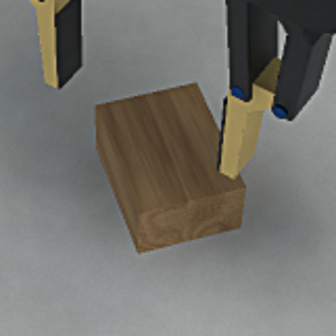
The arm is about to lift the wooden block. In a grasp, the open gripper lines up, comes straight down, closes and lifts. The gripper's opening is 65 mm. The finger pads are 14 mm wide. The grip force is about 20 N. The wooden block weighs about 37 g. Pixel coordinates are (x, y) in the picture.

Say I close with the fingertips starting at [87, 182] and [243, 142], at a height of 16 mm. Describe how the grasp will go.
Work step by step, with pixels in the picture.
Way in: clear.
The fingers overlap it by 9 mm from their tips.
Width at the pads: 42 mm
Once gripped, the pads press on it head-on.
Weight: about 37 g
Center of mass: [167, 166], 1 mm horizontally from the middle of where it's gripped
The pads can hold that.
Answer: It's held firmly, and lifts cleanly.
